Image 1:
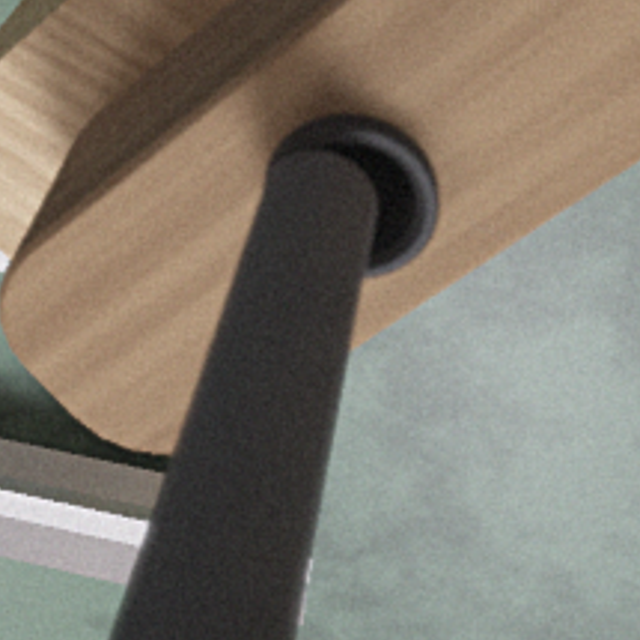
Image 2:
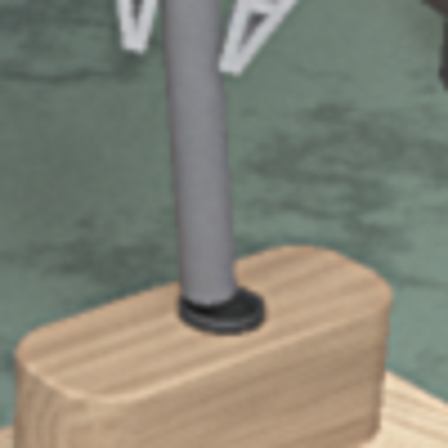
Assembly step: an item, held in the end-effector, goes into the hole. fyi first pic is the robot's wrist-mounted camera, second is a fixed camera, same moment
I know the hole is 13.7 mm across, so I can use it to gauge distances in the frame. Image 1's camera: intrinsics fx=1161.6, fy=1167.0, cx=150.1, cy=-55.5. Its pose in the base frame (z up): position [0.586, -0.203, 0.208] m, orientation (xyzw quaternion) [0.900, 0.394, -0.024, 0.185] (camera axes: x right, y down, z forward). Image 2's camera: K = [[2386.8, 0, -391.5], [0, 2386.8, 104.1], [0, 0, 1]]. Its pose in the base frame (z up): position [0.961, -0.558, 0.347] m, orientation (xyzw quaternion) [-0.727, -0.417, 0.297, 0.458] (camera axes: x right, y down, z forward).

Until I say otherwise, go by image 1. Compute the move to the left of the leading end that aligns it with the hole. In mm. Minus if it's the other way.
-3
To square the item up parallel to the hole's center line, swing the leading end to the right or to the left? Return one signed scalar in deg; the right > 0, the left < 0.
-5
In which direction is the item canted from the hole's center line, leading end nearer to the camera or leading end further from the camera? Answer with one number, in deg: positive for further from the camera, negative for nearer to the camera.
-5
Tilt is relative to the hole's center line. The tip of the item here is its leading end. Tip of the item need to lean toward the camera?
No
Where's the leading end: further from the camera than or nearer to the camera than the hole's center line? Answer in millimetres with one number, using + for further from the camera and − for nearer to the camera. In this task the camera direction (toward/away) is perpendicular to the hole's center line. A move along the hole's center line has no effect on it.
-2
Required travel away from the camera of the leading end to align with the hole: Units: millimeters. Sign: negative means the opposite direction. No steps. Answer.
2
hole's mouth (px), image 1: (349, 205)
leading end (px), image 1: (319, 199)
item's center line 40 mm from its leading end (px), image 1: (232, 529)
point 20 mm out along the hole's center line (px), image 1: (342, 326)
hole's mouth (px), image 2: (222, 302)
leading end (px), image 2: (208, 288)
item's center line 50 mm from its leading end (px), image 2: (194, 78)
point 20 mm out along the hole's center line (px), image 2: (227, 216)
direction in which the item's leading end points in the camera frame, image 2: [0.17, 0.87, 0.46]
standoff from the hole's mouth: 2 mm
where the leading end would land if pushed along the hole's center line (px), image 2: (207, 297)
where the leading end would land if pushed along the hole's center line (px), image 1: (320, 188)
